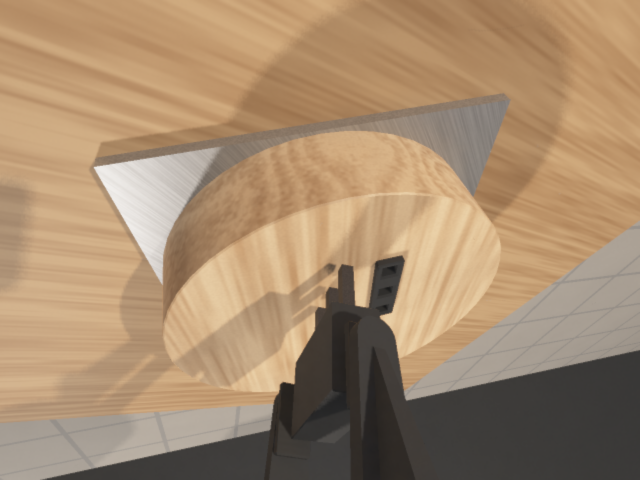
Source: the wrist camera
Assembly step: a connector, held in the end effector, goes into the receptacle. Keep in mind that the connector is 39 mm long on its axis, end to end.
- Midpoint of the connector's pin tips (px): (332, 290)
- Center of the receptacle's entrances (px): (386, 292)
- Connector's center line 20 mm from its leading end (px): (333, 349)
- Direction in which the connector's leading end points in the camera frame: [0.01, -0.74, 0.67]
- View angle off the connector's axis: 55°
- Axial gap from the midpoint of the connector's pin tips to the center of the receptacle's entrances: 1 mm
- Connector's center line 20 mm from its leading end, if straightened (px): (351, 348)
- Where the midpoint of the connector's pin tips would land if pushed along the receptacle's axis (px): (331, 287)
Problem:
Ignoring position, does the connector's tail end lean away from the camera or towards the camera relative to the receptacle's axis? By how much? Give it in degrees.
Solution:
6° towards
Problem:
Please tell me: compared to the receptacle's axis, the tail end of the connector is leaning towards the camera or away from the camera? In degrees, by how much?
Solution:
6° towards
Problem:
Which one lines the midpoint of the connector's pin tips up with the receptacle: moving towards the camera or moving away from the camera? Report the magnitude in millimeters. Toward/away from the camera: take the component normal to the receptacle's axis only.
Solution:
16 mm away
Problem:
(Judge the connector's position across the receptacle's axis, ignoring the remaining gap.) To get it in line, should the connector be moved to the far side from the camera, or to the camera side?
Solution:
To the far side from the camera, 16 mm.
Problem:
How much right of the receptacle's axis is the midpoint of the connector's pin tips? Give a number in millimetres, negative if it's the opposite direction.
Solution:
-16
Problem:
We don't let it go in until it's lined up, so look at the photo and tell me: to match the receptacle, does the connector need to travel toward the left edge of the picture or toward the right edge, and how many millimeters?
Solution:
Toward the right edge, 16 mm
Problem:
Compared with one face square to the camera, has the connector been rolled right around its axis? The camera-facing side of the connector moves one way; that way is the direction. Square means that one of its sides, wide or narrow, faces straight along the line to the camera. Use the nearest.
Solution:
Yes
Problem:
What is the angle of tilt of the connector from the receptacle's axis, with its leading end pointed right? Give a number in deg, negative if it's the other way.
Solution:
14
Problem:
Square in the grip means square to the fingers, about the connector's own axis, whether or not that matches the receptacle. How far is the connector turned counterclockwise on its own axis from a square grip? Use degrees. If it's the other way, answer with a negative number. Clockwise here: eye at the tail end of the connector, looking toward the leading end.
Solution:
10
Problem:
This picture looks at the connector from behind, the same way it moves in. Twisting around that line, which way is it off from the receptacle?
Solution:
Clockwise.
